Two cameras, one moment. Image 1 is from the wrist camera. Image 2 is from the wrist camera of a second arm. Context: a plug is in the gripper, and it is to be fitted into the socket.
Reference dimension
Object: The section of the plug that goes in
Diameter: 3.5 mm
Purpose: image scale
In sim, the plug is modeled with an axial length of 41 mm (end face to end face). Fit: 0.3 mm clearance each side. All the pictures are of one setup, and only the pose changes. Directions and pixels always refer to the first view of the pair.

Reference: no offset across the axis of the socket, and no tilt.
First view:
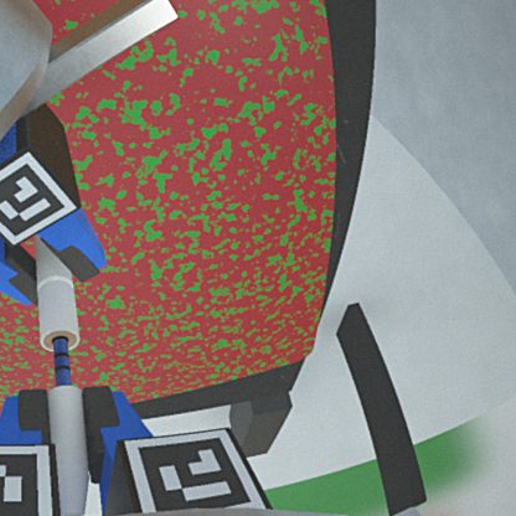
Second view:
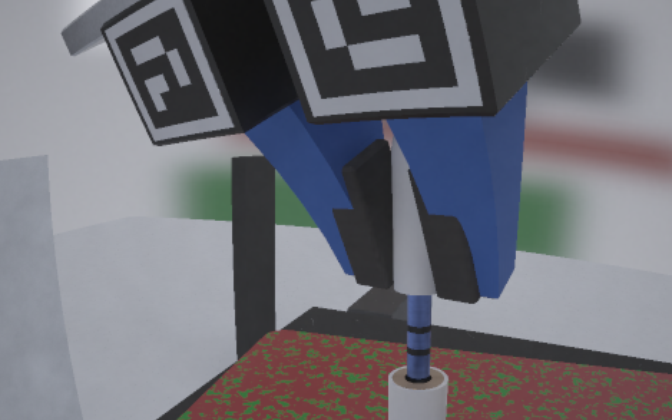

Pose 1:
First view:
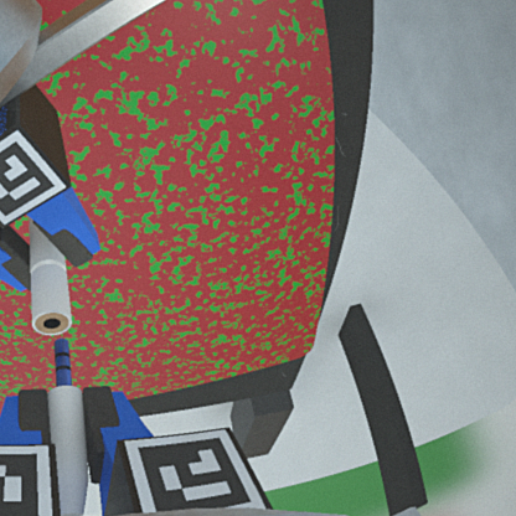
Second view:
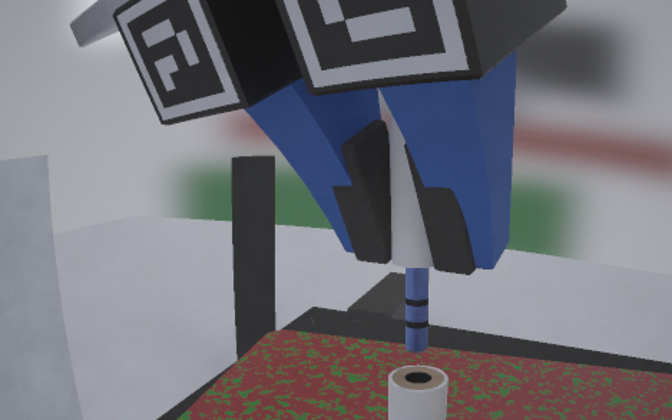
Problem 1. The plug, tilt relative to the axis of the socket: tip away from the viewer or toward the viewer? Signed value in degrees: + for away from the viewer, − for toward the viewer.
0
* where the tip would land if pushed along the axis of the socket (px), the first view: (60, 330)
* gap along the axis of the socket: 0.3 cm
